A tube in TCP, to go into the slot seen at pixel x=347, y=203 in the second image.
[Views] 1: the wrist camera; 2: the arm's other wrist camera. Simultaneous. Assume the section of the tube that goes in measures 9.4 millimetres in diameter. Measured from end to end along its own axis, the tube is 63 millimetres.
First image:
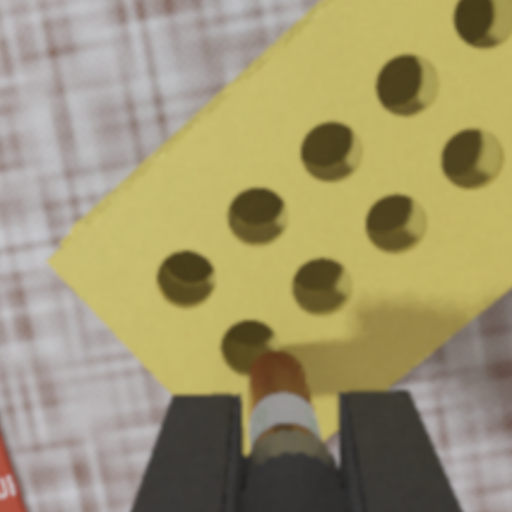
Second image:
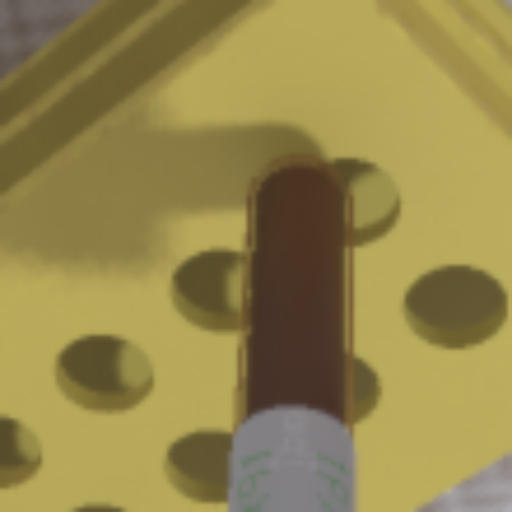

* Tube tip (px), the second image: [300, 190]
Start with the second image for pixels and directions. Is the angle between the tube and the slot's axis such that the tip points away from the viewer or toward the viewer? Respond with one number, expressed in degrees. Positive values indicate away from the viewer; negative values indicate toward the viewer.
-5.8
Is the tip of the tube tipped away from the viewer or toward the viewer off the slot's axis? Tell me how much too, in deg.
Toward, 5.8°
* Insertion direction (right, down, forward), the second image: [0.07, -0.50, 0.86]
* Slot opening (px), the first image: [250, 348]
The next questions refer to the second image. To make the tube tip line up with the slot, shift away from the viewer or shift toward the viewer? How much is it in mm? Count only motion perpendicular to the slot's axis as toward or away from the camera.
Away, 3.9 mm
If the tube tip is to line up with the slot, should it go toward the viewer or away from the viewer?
Away
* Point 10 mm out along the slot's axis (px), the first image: [250, 366]
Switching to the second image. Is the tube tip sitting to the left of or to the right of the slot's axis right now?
Left
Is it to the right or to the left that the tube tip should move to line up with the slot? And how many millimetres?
Right, 4.3 mm
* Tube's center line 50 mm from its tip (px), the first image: [289, 467]
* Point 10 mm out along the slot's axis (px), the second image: [348, 268]
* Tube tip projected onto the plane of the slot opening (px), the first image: [276, 370]
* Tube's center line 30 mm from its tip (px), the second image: [293, 440]
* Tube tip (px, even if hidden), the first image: [276, 377]
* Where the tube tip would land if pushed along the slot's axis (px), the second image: [300, 168]
